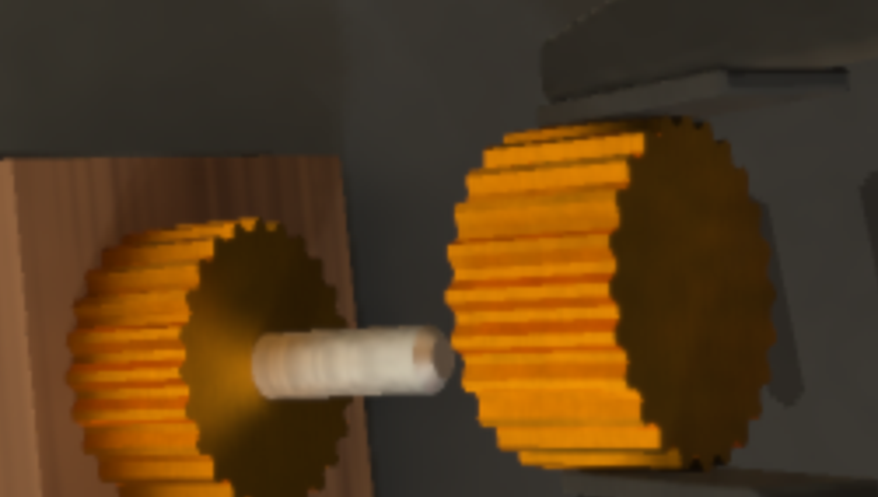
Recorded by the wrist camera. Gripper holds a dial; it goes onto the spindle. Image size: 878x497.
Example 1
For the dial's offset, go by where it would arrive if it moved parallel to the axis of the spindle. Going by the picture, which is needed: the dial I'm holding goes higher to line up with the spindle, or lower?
lower
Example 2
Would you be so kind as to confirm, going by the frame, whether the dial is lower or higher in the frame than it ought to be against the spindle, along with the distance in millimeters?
Higher, 4.9 mm
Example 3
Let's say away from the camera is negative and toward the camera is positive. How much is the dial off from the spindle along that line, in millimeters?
+2.5 mm
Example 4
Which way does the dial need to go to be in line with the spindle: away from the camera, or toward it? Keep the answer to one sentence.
It needs to go away from the camera.
